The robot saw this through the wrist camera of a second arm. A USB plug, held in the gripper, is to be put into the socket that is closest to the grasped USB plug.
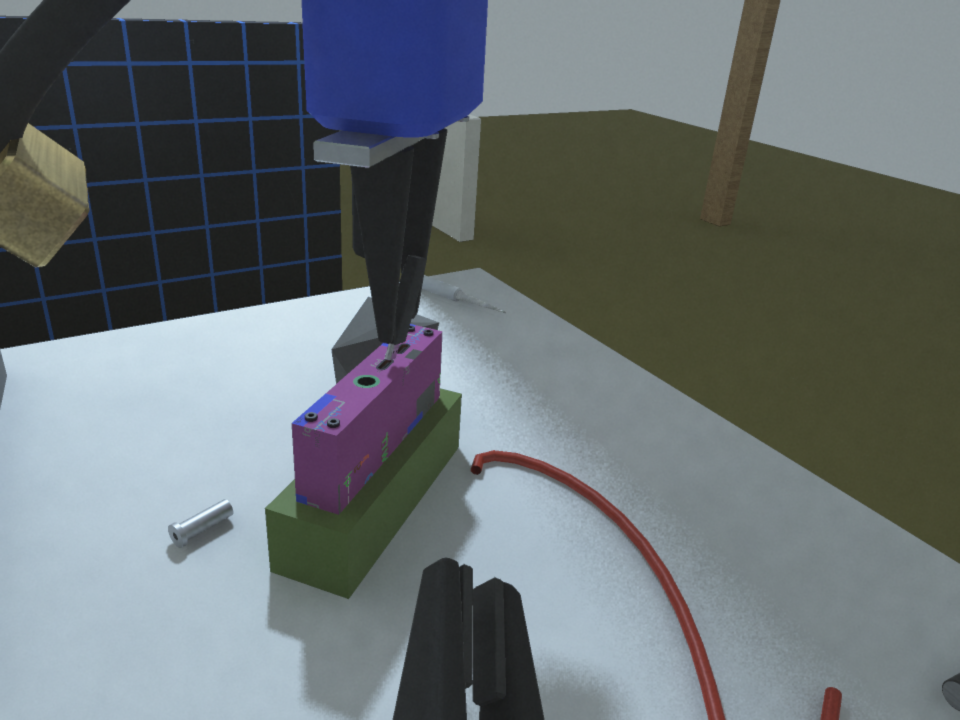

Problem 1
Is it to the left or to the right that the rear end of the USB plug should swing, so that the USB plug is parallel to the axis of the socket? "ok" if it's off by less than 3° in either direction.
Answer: Left
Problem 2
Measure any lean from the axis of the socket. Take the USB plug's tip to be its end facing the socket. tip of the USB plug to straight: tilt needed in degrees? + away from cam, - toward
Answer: +16°
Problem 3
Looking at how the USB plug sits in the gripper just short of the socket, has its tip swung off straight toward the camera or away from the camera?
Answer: Its tip has swung 16° toward the camera.
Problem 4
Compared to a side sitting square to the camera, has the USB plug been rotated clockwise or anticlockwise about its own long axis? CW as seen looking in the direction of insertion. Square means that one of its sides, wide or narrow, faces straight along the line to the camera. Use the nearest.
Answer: Clockwise
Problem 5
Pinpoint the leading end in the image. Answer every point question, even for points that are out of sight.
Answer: (390, 358)
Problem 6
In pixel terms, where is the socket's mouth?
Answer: (385, 364)
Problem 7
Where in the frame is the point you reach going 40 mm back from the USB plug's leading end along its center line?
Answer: (416, 260)
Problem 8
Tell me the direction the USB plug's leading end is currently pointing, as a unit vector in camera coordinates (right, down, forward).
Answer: [-0.27, 0.95, 0.16]
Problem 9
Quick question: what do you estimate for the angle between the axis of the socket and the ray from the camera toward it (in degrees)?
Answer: 62°
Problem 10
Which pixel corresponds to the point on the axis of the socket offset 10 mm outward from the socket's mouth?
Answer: (385, 341)
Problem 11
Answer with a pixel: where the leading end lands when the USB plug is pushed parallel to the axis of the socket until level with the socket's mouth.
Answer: (389, 367)
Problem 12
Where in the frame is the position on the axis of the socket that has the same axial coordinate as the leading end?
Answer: (385, 355)
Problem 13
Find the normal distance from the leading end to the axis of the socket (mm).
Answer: 3.3 mm
